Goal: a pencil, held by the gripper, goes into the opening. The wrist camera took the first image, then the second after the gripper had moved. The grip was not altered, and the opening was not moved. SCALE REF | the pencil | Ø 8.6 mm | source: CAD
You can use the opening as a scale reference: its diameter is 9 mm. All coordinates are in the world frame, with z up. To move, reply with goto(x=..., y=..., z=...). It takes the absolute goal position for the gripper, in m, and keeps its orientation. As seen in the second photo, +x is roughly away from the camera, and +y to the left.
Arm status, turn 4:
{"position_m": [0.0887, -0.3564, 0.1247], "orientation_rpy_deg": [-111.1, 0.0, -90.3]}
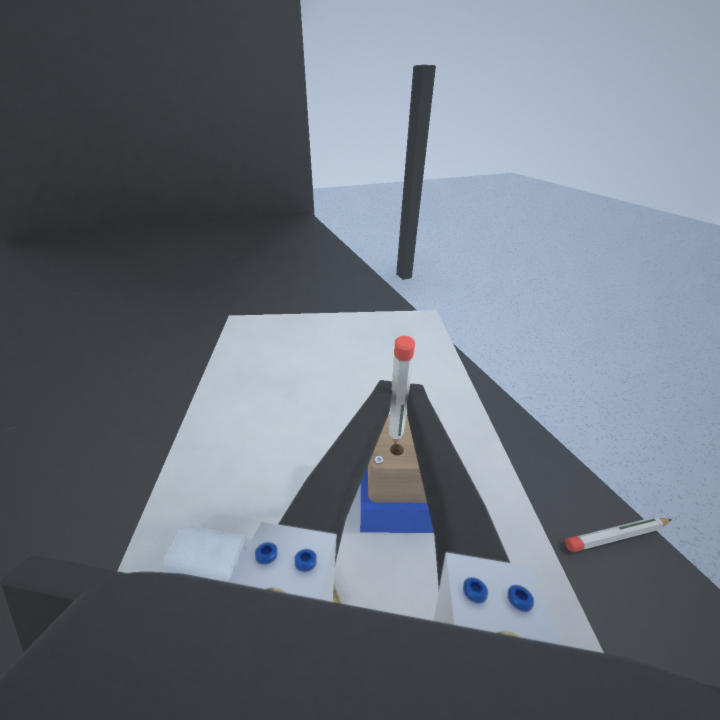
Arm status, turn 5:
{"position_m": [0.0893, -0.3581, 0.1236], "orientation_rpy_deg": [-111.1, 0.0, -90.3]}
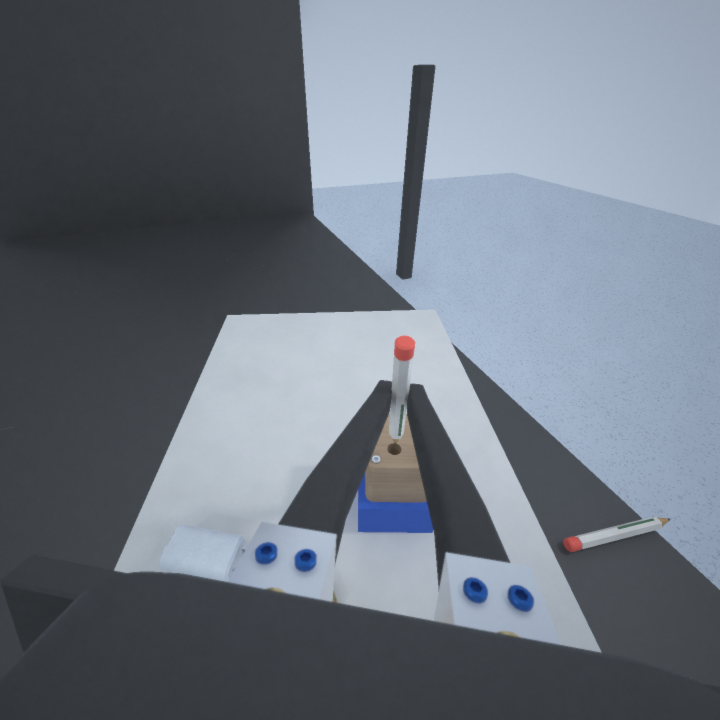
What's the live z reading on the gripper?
0.1236 m
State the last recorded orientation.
[-111.1, 0.0, -90.3]
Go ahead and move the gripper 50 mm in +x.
goto(x=0.1393, y=-0.3581, z=0.1236)
